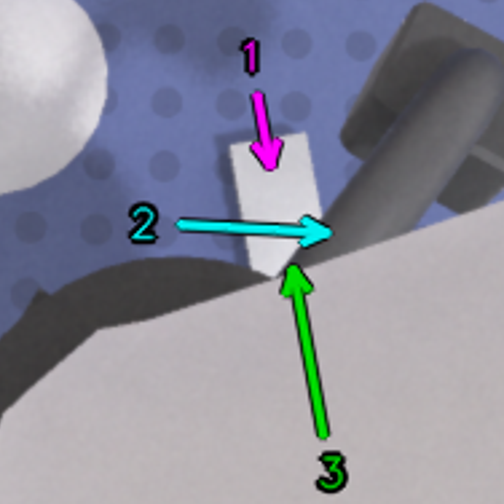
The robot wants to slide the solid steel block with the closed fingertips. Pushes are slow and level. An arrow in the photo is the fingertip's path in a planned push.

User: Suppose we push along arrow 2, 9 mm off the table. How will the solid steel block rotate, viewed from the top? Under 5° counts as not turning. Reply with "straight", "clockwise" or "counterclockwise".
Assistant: counterclockwise
